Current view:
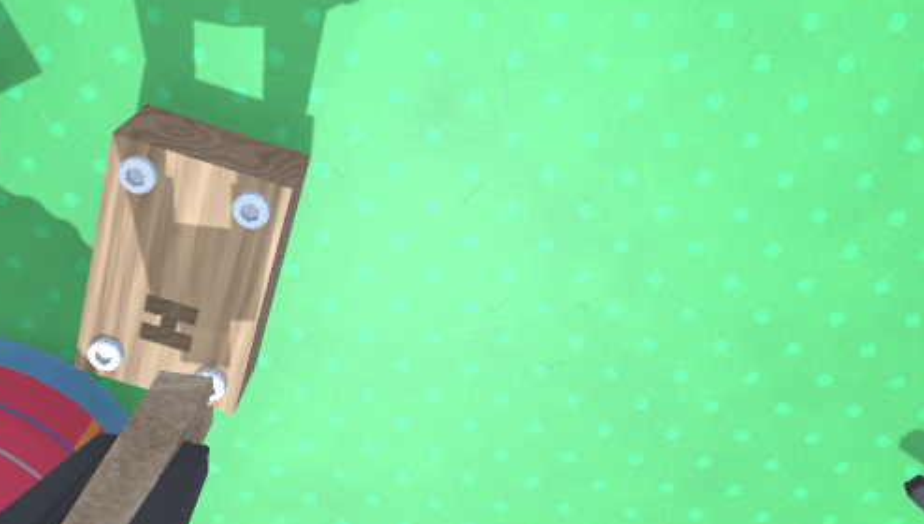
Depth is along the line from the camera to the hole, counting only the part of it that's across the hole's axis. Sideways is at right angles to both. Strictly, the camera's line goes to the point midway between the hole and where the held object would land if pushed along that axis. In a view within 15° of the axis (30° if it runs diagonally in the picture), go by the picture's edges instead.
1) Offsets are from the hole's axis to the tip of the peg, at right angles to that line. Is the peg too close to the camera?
No.
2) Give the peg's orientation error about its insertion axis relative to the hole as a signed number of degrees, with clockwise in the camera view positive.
-12°
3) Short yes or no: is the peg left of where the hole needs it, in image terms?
No
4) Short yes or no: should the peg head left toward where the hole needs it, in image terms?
Yes
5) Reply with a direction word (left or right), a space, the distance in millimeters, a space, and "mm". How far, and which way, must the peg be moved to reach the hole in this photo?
left 9.2 mm
